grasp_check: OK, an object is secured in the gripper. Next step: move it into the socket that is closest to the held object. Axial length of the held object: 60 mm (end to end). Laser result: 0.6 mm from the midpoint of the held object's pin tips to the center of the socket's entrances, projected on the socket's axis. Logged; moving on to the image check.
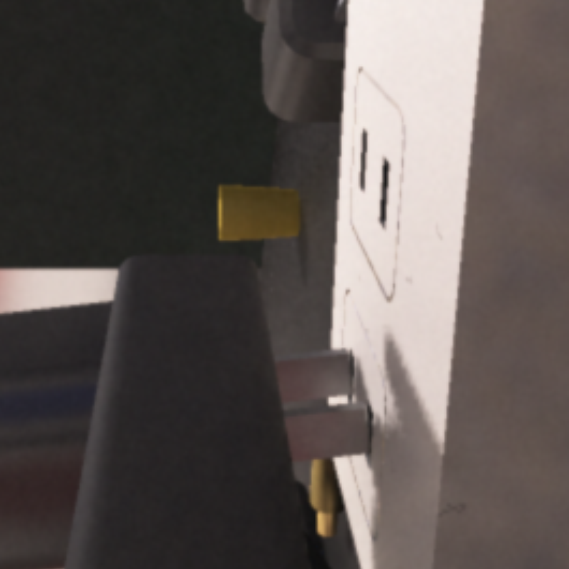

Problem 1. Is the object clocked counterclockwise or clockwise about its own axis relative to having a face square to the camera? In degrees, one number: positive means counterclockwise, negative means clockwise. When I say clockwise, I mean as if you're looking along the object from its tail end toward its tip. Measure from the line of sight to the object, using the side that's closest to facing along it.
-33
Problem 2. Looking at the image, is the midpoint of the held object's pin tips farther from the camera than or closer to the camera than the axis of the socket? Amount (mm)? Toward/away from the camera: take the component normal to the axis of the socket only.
closer, 3 mm
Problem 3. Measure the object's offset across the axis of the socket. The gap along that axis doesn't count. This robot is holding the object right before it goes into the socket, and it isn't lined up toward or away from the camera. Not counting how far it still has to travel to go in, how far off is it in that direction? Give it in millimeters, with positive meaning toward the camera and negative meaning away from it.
+3 mm
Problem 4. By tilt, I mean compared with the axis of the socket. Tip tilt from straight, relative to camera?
5° toward the camera.
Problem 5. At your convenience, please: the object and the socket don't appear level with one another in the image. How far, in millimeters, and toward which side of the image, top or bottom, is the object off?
Toward the top, 1 mm
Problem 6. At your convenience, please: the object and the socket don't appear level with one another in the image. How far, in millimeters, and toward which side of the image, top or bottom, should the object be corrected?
Toward the bottom, 1 mm
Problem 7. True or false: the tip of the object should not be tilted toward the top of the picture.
True
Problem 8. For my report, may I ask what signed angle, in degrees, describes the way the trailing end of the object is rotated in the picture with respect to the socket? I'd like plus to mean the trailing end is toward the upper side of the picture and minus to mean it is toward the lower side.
-6°
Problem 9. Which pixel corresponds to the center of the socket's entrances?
[359, 405]
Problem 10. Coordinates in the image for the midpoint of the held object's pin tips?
[359, 397]
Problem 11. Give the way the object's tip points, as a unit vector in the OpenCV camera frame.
[0.99, -0.11, -0.01]
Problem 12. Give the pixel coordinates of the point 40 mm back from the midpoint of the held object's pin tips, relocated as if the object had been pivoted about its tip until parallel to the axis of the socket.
[42, 400]
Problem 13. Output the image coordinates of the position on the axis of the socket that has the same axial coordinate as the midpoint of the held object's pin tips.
[355, 405]
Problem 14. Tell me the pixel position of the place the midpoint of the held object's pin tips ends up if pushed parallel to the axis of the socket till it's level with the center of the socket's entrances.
[363, 397]
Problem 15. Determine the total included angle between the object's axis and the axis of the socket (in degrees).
7 degrees
